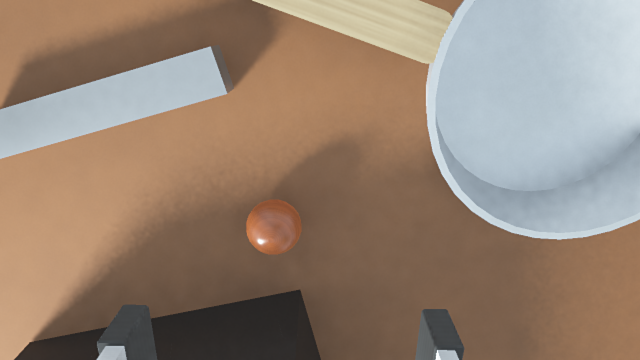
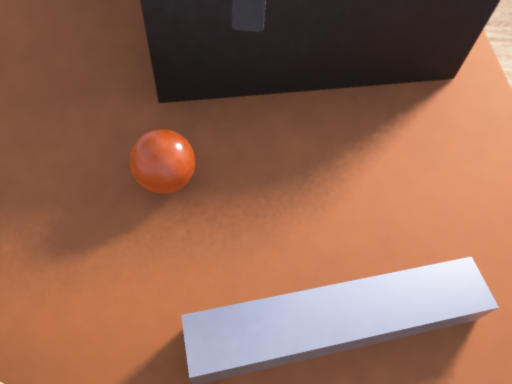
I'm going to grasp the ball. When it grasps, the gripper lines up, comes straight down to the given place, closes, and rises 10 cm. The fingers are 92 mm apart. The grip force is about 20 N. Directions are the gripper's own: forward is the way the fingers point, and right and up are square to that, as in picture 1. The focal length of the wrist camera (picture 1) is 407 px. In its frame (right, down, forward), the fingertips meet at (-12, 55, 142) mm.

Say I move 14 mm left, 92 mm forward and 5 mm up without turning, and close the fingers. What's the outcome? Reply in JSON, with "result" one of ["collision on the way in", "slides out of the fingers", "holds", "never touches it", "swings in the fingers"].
{"result": "holds"}

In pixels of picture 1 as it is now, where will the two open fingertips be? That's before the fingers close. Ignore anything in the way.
(191, 209) and (357, 212)

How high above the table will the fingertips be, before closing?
9 mm
